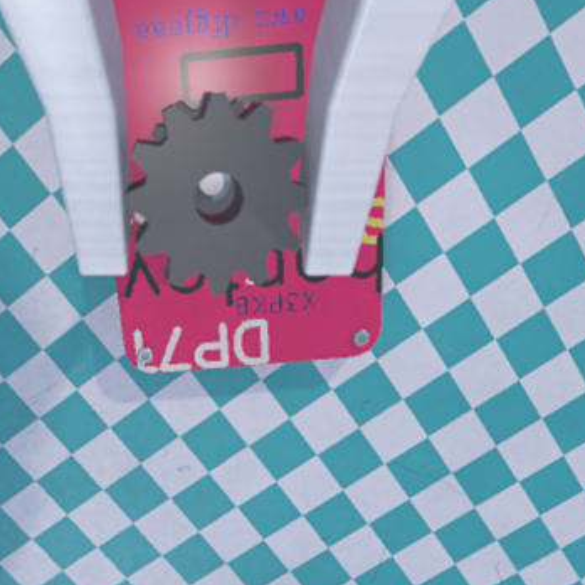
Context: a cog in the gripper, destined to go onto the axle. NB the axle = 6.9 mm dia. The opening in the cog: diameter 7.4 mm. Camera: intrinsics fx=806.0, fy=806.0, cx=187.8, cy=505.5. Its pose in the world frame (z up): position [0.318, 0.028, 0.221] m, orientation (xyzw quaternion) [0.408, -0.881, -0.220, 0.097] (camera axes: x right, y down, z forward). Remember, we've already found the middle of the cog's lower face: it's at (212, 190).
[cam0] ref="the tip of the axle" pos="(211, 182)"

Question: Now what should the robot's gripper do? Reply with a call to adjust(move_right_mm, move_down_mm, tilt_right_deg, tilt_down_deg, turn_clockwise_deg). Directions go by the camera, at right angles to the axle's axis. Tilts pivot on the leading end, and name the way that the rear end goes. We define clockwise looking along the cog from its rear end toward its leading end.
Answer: adjust(0.2, 0.7, -3, 1, 0)
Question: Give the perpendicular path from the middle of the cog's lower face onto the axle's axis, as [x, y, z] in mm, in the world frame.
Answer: [-0.6, 0.3, 0.0]
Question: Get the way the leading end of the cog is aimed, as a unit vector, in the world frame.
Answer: [0.03, 0.06, -1.00]
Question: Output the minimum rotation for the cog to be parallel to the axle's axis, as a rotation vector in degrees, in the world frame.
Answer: [-3, 2, 0]
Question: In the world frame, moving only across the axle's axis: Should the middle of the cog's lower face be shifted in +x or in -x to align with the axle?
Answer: -x
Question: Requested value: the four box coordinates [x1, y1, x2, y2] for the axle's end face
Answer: [199, 169, 223, 195]
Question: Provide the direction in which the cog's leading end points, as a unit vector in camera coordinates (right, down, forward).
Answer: [-0.05, -0.45, 0.89]
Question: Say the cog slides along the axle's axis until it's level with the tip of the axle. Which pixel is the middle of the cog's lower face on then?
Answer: (210, 178)
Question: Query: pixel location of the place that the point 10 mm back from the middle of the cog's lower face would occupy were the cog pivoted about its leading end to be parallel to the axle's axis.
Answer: (213, 198)
